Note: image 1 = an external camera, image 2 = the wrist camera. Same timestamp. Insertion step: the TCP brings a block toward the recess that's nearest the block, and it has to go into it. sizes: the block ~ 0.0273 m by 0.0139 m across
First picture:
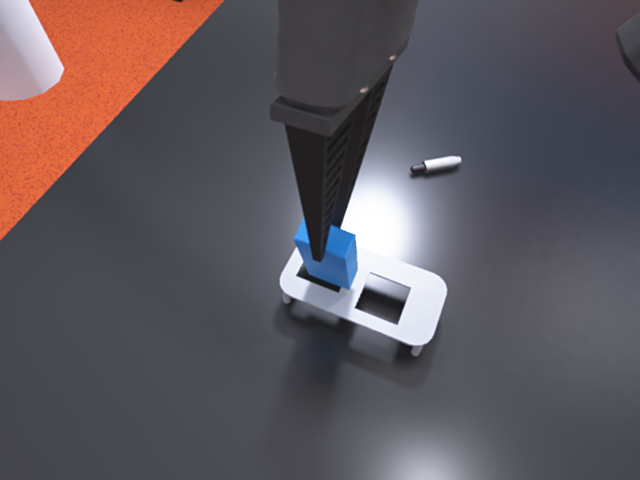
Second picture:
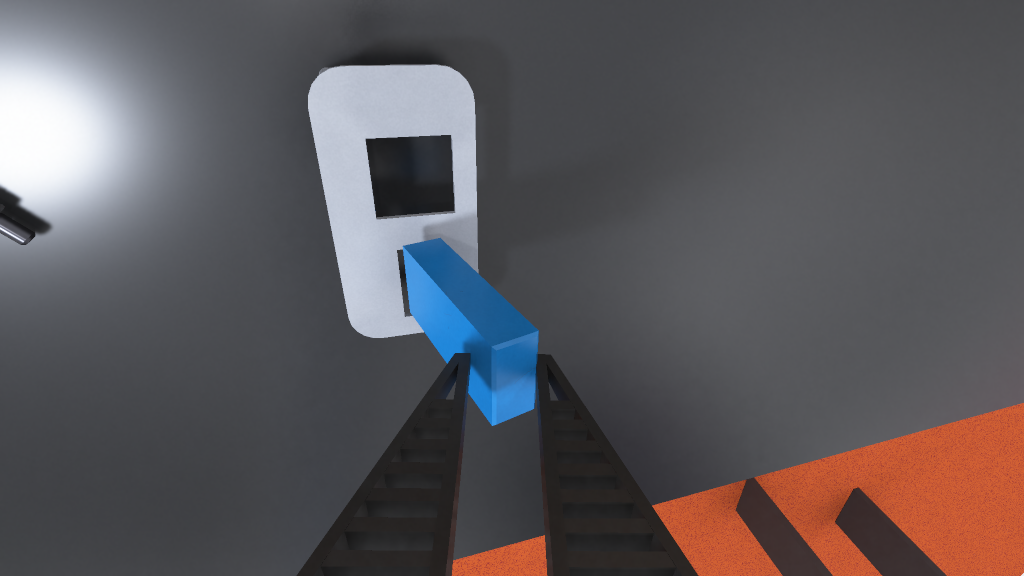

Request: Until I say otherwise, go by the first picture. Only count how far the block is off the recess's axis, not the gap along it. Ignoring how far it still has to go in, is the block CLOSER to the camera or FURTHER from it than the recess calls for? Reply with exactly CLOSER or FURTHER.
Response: CLOSER
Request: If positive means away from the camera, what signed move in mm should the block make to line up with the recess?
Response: +3 mm
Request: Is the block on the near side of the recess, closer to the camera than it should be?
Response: Yes
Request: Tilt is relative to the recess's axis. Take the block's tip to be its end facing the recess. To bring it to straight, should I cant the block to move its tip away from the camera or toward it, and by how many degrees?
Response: Tip toward the camera, 14°
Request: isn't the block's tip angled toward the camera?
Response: no
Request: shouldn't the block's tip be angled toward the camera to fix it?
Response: yes
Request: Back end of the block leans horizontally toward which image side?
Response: Left
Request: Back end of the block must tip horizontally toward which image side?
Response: Right
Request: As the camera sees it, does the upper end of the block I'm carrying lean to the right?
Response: No
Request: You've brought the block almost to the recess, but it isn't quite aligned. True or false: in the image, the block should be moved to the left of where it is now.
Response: True
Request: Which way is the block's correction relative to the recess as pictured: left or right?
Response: Left
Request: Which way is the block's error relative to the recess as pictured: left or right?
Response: Right
